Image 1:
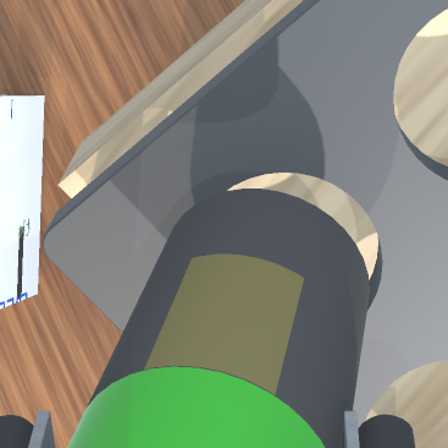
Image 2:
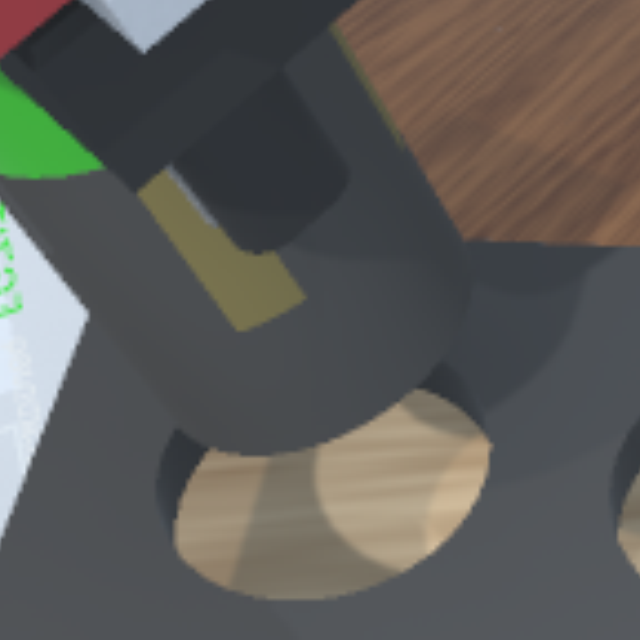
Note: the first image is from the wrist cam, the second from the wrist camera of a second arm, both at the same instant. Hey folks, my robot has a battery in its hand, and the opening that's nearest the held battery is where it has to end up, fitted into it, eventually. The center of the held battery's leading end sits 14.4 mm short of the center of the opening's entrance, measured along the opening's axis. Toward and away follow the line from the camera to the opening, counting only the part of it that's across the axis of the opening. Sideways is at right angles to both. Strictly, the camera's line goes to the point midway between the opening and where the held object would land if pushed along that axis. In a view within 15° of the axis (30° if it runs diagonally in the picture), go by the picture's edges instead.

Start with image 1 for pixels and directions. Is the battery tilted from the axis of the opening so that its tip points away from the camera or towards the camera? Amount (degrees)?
towards, 9.3°

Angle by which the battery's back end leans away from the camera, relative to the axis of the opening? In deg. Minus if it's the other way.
9.3

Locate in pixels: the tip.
(265, 277)

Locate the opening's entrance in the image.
(284, 264)

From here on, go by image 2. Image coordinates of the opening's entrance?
(324, 462)

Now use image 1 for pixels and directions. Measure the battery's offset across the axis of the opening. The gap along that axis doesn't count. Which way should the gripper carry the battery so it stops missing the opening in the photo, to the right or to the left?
It should carry it to the right.

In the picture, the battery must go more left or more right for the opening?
More right

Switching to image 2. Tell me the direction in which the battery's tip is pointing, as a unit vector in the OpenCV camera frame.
[0.25, 0.63, 0.74]

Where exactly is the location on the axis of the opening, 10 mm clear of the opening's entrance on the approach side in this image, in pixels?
(302, 400)

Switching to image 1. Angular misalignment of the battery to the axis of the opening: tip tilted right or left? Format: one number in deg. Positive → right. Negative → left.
10.3

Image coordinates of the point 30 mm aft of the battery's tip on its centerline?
(219, 424)

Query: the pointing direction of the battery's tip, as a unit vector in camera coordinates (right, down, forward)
[0.19, -0.35, 0.92]

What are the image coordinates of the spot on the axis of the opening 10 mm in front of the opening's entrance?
(285, 294)

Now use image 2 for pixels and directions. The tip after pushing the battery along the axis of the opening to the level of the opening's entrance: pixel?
(348, 416)

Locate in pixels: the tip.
(318, 324)

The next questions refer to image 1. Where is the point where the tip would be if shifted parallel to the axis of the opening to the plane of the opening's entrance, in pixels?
(266, 235)

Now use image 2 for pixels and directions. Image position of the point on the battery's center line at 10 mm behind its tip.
(271, 256)

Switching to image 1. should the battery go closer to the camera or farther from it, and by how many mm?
farther from the camera, 5.3 mm

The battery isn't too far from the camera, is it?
No, it isn't.

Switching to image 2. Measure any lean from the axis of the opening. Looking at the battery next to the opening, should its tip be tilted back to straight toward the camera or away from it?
Its tip should be tilted back away from the camera.

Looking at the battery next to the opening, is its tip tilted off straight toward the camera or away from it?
Its tip is tilted off toward the camera.
